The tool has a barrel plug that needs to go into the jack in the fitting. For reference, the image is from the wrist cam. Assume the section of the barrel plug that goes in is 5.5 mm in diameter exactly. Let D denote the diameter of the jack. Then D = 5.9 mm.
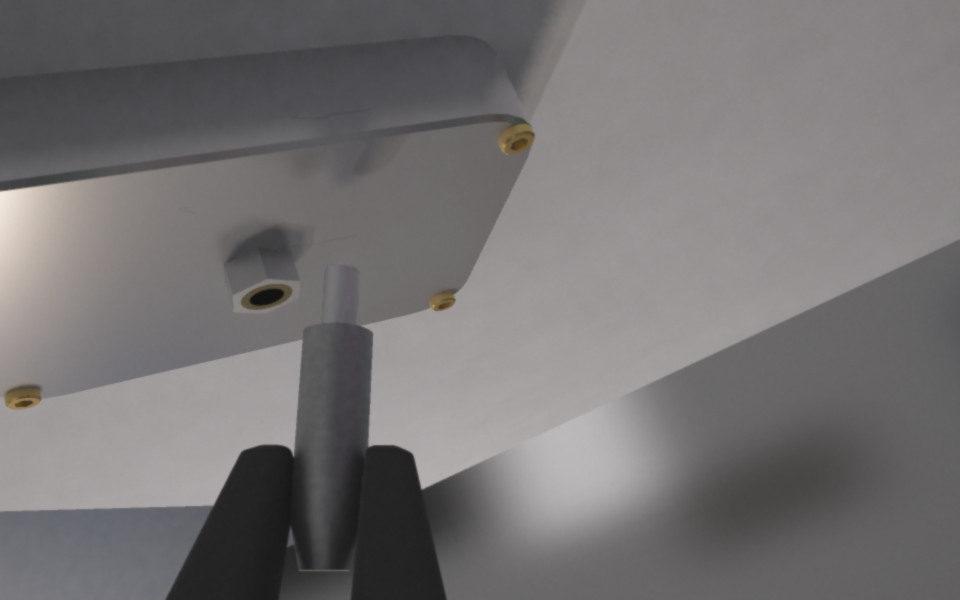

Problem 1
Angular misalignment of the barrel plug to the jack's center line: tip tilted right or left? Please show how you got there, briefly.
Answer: Tip at x=342, y=266
30 mm back along its center line: x=330, y=459
If it were straight, that would be at x=402, y=444
The difference has a component of 72.5 px left
At about 7.07 px/mm, that's 72.5 / 7.07 = 10.3 mm
Its tail end leans asin(10.3 / 30) = 20° that way, so its tip points right
So: Right
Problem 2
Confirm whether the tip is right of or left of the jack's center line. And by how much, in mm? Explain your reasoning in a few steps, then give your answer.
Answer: Tip at x=342, y=266, jack at x=266, y=296
Gap along the axis ≈ 4.0 mm
Pushed straight in, it lands at x=335, y=244
Its miss has a component of 80.7 px right
Scale that way ≈ 6.23 px/mm
Offset = 80.7 / 6.23 = 13.0 mm
So: 13.0 mm right
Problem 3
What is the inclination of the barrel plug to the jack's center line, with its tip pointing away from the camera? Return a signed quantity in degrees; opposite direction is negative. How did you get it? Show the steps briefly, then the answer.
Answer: If it were straight, the barrel plug would be seen about 63° from end-on
It's seen about 68° from end-on
Its tail end leans 68 - 63 = 5° away from the camera, so its tip points towards the camera
So: -5
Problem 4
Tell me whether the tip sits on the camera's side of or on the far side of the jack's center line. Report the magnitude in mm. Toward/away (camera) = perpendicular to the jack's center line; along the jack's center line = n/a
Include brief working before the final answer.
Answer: Tip at x=342, y=266, jack at x=266, y=296
Gap along the axis ≈ 4.0 mm
Pushed straight in, it lands at x=335, y=244
Its miss has a component of 30.8 px towards the camera
Scale that way ≈ 2.79 px/mm
Offset = 30.8 / 2.79 = 11.0 mm
So: 11.0 mm to the camera's side
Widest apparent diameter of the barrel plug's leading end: 25 px
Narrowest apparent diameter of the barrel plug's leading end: 9 px
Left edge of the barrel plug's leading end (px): x=330, y=266
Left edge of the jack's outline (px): x=249, y=302
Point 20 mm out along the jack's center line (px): x=298, y=405
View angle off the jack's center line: 64°
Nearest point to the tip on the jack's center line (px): x=273, y=317
